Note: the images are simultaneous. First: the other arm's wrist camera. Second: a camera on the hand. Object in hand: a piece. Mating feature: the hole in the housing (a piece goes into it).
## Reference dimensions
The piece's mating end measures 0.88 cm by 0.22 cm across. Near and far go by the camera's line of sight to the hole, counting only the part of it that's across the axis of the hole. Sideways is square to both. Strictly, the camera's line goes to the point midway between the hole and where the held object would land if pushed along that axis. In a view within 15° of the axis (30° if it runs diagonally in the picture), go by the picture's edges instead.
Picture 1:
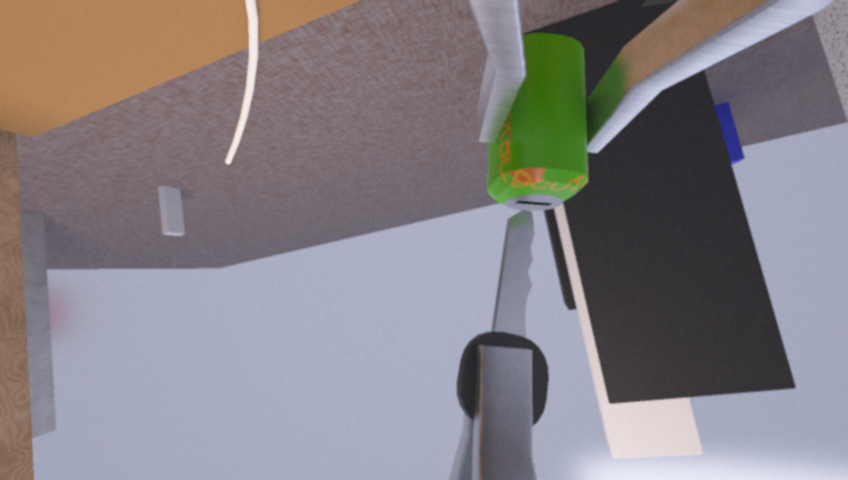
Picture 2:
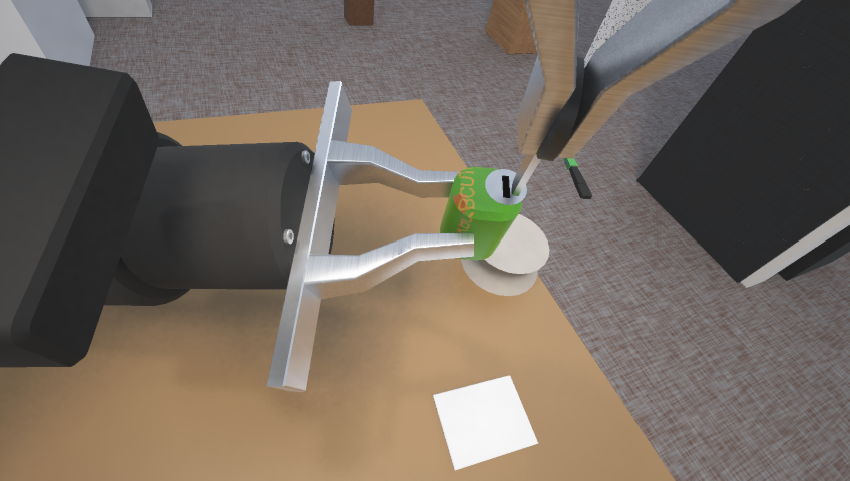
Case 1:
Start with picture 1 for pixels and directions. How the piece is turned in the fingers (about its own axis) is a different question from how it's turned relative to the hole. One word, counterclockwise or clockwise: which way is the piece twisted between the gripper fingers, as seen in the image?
clockwise

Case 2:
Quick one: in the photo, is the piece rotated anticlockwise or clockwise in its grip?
It's rotated clockwise in its grip.

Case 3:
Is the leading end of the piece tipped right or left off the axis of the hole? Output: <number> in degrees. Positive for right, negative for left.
6.6

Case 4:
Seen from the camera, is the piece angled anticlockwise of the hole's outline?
No

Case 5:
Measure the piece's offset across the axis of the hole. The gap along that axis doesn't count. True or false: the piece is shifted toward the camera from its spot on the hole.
False

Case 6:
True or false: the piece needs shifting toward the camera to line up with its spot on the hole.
True

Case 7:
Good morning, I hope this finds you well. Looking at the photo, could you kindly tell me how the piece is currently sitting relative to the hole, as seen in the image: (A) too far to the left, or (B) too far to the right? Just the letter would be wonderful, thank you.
A

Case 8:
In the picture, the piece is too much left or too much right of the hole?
Too much left

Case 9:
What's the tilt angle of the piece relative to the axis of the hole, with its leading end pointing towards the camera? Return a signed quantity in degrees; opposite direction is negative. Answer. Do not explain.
-7.7

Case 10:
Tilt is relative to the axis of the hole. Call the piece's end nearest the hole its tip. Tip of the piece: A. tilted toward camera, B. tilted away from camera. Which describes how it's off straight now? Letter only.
B
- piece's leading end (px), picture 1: (525, 211)
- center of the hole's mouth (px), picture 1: (533, 203)
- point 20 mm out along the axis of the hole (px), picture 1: (533, 278)
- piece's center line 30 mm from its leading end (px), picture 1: (510, 323)
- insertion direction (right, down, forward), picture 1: [0.05, -0.98, 0.19]
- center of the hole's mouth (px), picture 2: (506, 187)
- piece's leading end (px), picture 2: (515, 187)
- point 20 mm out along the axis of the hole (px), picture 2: (525, 150)
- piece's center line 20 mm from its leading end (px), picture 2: (531, 159)
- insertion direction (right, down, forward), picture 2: [-0.10, 0.43, 0.90]
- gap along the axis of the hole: 1.9 mm
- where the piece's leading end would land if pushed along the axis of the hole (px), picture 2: (513, 190)
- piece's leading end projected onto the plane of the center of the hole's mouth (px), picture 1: (525, 205)

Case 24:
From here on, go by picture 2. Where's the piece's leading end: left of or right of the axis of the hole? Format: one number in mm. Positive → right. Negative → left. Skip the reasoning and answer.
2.8

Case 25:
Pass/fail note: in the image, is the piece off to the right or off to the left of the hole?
Off to the right
